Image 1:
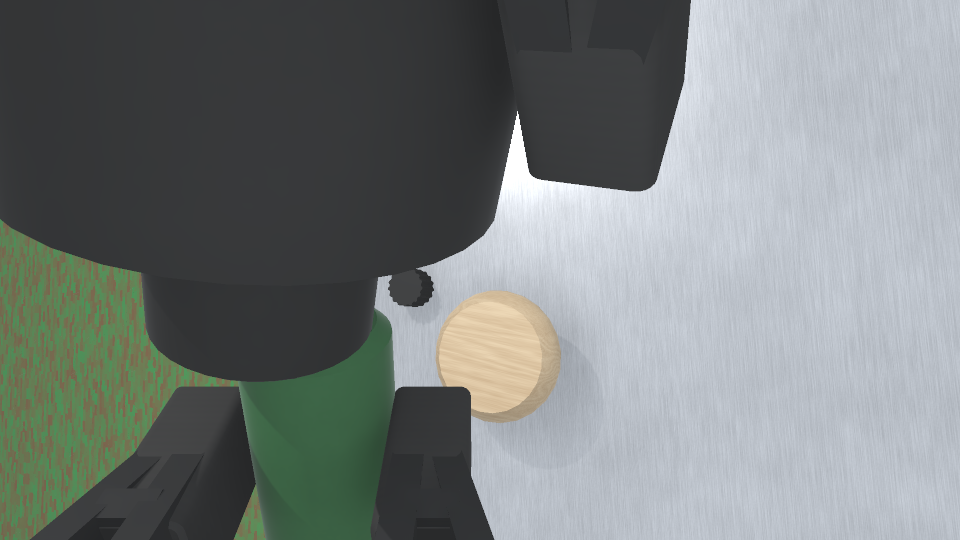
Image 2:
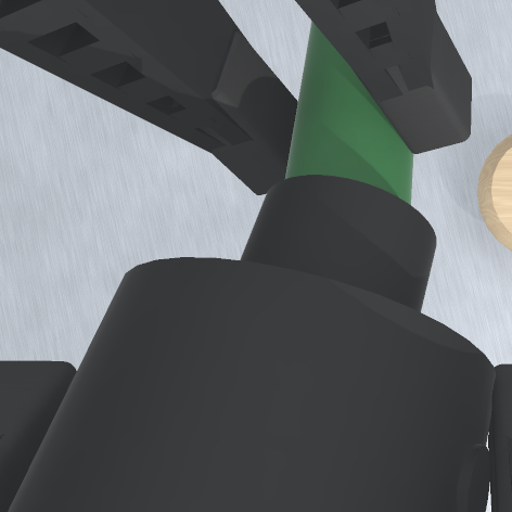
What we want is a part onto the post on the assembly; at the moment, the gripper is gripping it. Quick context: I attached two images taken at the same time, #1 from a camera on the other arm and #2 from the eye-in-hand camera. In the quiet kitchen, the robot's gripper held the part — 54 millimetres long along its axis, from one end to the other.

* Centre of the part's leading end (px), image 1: (265, 315)
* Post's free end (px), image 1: (312, 322)
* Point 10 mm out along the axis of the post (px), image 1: (304, 242)
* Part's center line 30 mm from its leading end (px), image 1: (273, 24)
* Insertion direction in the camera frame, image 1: [-0.02, 0.91, 0.41]
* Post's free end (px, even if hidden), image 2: (345, 223)
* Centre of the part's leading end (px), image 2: (352, 224)
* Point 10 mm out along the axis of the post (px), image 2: (338, 288)
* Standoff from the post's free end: 3.1 mm
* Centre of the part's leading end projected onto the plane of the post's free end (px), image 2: (354, 204)
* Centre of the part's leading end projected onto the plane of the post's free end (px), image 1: (269, 339)
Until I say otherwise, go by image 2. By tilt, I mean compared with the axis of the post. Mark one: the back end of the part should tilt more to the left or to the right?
right
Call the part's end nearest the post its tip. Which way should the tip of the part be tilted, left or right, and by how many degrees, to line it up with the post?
Left, 10 degrees
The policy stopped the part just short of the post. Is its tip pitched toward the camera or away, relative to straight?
Its tip is pitched toward the camera.
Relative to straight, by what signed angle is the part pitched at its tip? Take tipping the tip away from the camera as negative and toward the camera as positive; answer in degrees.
+2°
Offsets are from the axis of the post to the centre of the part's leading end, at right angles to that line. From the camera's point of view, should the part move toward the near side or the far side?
Toward the far side.
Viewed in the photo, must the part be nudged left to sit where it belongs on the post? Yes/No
Yes
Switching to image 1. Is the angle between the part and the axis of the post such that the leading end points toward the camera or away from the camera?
Away
